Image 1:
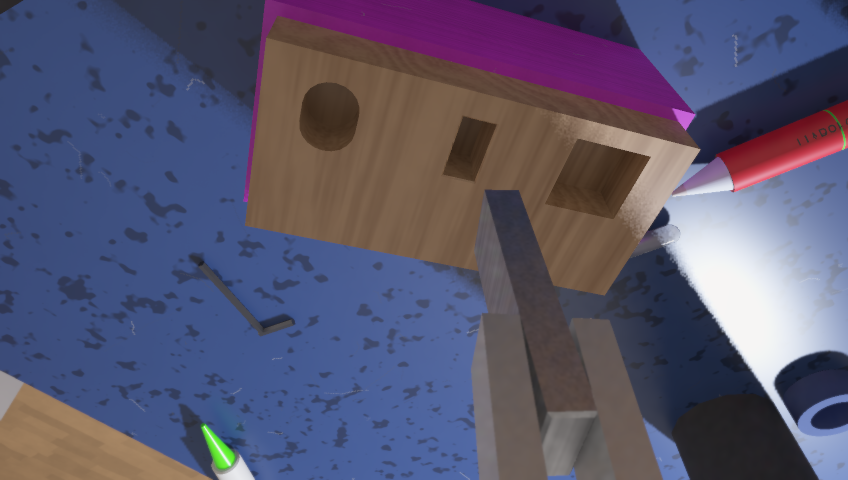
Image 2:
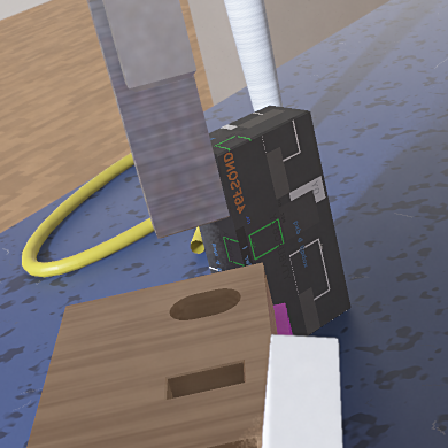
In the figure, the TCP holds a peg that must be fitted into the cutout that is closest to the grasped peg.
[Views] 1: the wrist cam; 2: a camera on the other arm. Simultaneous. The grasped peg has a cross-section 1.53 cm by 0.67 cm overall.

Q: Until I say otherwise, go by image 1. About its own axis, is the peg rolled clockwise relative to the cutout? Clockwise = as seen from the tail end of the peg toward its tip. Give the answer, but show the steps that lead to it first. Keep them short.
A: Across its tip, its midline runs from (481, 219) to (508, 220)
Matched to the cutout, that would run from (481, 217) to (508, 222)
So it's rolled about 11° counterclockwise
Answer: No
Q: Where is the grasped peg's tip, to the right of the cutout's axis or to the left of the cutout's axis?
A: Right
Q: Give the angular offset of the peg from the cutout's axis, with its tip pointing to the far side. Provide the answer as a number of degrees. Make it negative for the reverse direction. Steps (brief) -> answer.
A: If it were straight, the peg would be seen about 38° from end-on
It's seen about 39° from end-on
Its tail end leans 39 - 38 = 1° to the far side, so its tip points to the near side
Answer: -1
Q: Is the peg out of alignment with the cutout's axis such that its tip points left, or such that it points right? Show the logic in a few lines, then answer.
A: Tip at (495, 219)
50 mm back along its center line: (560, 447)
If it were straight, that would be at (542, 446)
The difference has a component of 18.3 px right
At about 7.58 px/mm, that's 18.3 / 7.58 = 2.4 mm
Its tail end leans asin(2.4 / 50) = 3° that way, so its tip points left
Answer: Left
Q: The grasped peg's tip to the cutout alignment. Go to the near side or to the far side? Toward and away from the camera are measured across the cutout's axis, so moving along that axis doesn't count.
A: Far side
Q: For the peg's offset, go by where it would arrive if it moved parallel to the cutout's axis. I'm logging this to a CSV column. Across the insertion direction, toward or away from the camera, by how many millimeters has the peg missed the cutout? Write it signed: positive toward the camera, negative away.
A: 5.4
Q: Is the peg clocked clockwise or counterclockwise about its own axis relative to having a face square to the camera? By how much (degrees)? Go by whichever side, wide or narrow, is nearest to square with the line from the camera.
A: Clockwise, 21°
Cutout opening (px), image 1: (469, 151)
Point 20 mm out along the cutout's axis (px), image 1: (476, 195)
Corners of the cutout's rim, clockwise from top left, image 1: (463, 117), (497, 125), (474, 182), (442, 175)
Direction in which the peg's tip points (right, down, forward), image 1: [-0.08, -0.64, 0.77]
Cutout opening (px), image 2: (204, 379)
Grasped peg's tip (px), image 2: (191, 222)
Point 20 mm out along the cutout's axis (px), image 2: (182, 301)
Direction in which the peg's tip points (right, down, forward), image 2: [0.19, 0.88, 0.44]
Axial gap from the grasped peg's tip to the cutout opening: 37.1 mm
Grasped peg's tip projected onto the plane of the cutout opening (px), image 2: (231, 373)
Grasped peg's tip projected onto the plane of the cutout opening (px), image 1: (476, 130)
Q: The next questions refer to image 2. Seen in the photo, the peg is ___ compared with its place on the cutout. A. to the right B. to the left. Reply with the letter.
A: A
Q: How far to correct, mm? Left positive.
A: 6.0 mm
